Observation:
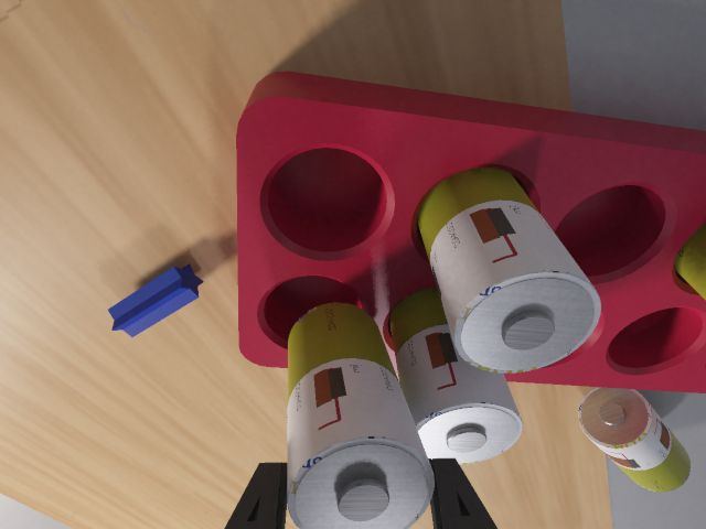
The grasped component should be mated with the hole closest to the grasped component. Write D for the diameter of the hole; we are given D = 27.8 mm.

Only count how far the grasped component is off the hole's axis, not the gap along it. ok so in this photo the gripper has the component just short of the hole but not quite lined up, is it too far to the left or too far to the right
too far to the right
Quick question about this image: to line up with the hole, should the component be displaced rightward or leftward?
It should be displaced leftward.
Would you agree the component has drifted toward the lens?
No
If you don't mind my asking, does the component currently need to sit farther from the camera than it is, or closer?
closer
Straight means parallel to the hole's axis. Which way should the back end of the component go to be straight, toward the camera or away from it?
Away from the camera, by 16°.
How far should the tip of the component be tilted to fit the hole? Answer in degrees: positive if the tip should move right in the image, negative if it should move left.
+5°
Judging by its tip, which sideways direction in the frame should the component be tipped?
Right
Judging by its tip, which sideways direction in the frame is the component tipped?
Left
